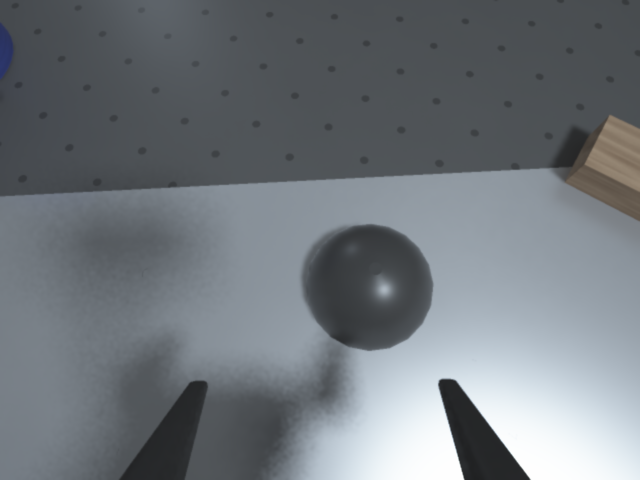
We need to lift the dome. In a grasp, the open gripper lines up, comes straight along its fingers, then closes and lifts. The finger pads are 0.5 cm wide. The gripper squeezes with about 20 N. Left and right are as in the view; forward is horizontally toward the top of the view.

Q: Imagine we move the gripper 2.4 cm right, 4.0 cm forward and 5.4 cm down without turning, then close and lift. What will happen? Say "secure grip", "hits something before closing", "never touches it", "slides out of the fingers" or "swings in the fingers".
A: slides out of the fingers
